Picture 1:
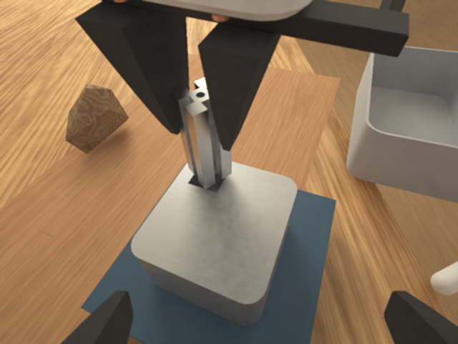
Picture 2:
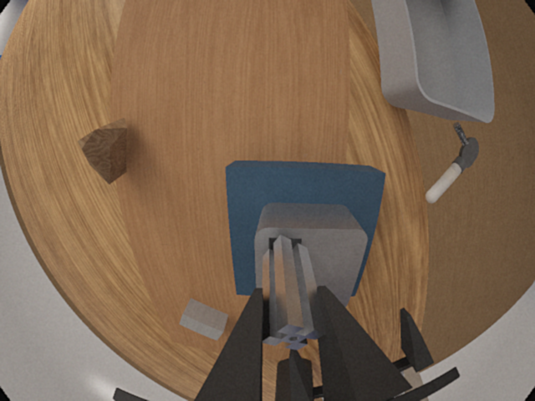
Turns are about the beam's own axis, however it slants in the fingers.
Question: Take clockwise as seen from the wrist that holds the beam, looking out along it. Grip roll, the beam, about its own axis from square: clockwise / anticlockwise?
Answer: clockwise
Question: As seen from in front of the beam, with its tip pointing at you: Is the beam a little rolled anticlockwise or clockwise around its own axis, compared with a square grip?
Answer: anticlockwise
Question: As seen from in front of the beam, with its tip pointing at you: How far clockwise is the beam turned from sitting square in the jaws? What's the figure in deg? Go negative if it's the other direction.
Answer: -32
